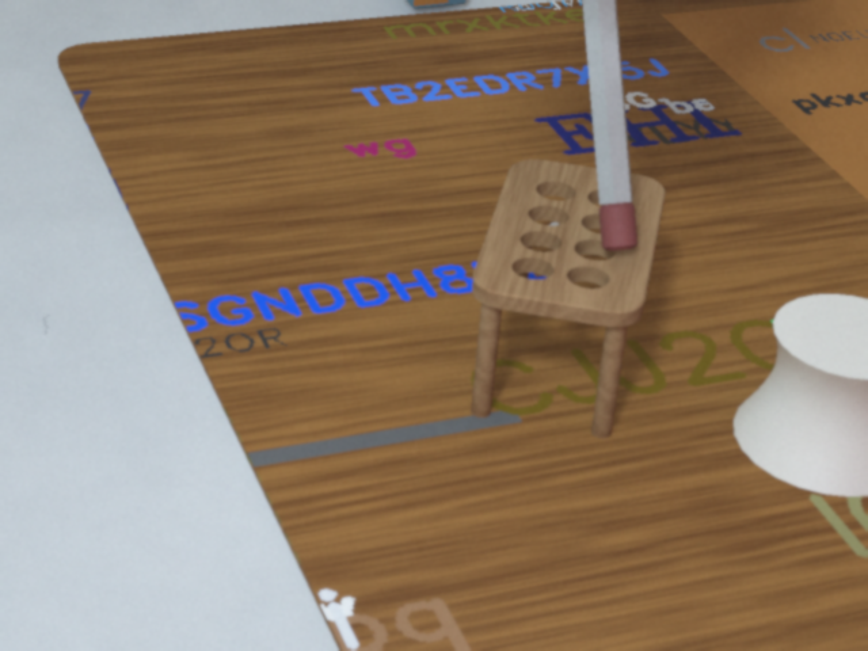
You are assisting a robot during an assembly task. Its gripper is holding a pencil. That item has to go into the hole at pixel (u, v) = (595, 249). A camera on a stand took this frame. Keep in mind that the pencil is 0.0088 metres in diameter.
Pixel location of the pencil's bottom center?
(620, 249)
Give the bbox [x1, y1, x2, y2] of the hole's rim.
[574, 239, 615, 260]
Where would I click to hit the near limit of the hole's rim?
(593, 260)
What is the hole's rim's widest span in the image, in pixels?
42 px
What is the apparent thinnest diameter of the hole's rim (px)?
21 px
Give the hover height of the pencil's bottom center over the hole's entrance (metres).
0.002 m
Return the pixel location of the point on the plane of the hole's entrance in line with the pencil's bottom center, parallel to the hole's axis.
(619, 256)
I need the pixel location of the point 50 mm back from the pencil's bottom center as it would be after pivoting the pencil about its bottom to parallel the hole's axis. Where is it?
(647, 61)
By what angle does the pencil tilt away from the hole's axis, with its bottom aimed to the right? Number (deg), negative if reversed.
12.7
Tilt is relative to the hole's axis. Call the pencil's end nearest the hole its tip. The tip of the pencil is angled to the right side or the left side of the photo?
It is angled to the right side.
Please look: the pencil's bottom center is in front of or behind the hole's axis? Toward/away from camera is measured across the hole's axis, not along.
In front
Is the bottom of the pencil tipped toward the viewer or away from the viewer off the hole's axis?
Toward
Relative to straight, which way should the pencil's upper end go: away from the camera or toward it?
Its upper end should go toward the camera.
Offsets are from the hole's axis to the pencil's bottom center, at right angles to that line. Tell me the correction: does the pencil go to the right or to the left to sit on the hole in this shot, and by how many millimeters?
To the left, 6 millimeters
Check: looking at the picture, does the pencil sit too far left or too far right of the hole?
Too far right
